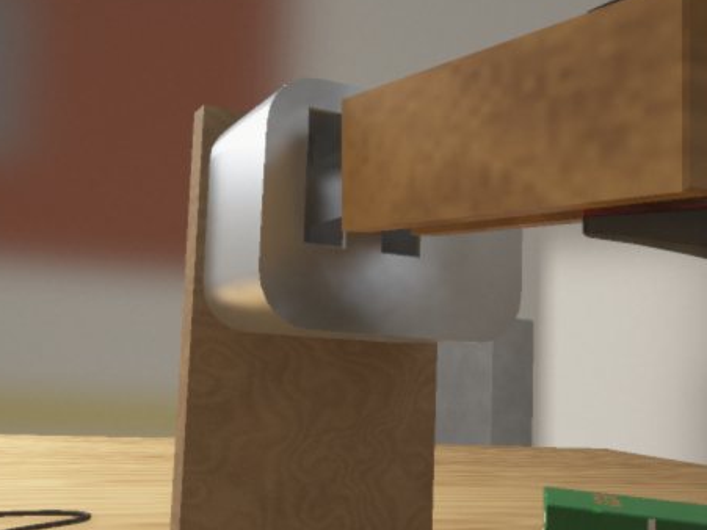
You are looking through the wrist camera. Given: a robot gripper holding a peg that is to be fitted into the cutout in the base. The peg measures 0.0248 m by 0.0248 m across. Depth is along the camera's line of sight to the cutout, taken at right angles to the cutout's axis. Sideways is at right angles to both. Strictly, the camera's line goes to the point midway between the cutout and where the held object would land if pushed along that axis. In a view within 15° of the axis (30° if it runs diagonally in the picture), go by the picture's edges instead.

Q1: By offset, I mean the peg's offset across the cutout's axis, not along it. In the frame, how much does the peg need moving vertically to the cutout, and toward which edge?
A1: 1 mm, toward the bottom edge

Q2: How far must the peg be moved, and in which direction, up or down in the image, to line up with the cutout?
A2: 1 mm down

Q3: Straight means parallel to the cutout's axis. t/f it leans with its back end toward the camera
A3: false

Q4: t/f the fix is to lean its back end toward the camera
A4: true

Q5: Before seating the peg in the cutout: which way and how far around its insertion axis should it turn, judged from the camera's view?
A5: clockwise 5°

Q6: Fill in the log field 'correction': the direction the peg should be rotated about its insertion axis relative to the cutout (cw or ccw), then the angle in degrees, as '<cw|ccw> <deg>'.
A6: cw 5

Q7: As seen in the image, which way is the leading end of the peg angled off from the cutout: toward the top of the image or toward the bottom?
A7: top
